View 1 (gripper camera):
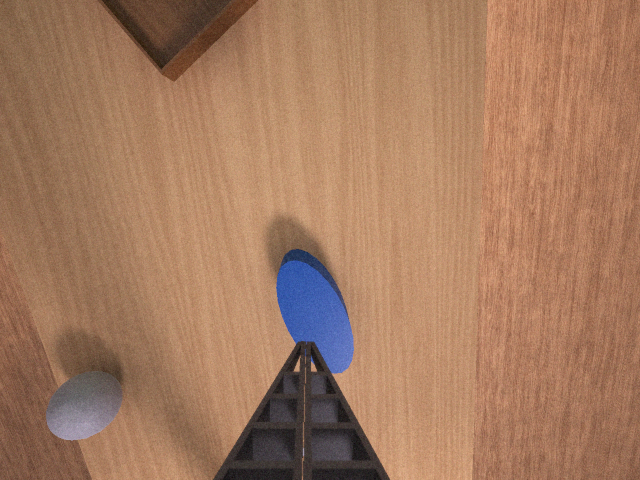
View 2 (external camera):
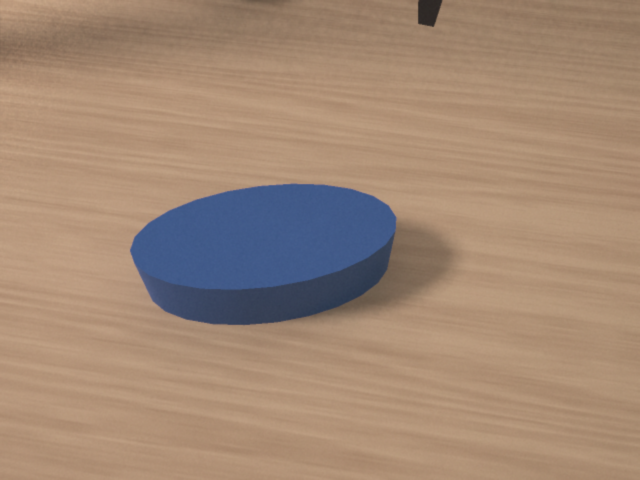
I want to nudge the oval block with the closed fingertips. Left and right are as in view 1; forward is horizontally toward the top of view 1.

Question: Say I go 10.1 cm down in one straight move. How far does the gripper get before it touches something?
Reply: All the way
